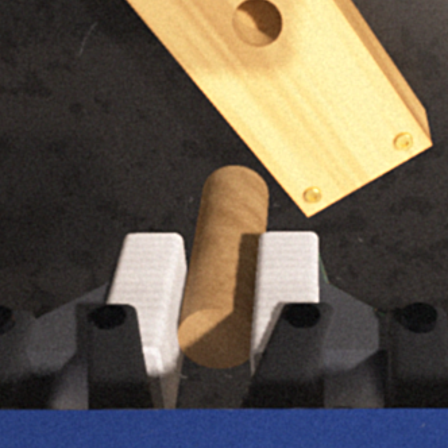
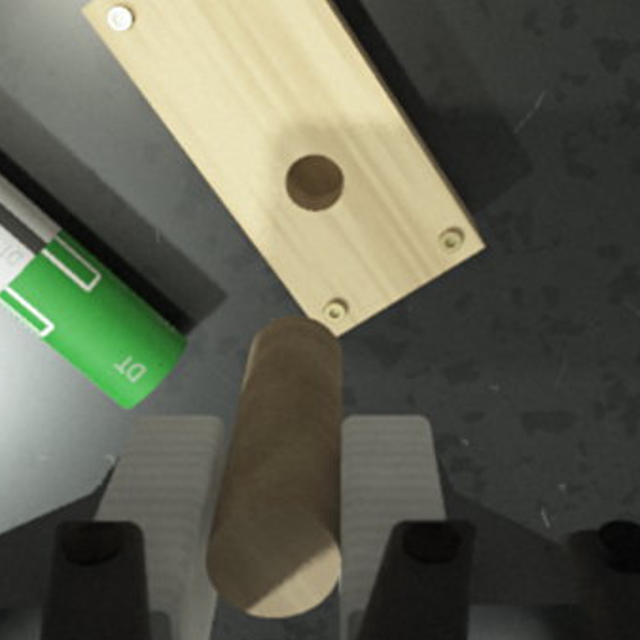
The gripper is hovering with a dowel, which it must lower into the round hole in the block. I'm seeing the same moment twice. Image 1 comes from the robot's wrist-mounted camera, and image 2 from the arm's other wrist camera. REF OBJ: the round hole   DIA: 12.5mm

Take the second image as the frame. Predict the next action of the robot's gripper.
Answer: It's lined up and straight, so guide it straight in.
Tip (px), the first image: (235, 194)
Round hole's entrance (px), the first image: (257, 22)
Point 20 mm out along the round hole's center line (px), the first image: (253, 57)
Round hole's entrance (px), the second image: (314, 183)
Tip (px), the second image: (296, 357)
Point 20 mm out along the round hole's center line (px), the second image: (311, 212)
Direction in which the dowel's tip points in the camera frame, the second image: [-0.03, -0.32, 0.95]
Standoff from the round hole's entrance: 78.0 mm
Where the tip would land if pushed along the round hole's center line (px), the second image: (315, 185)
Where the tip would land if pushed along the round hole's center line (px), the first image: (257, 21)
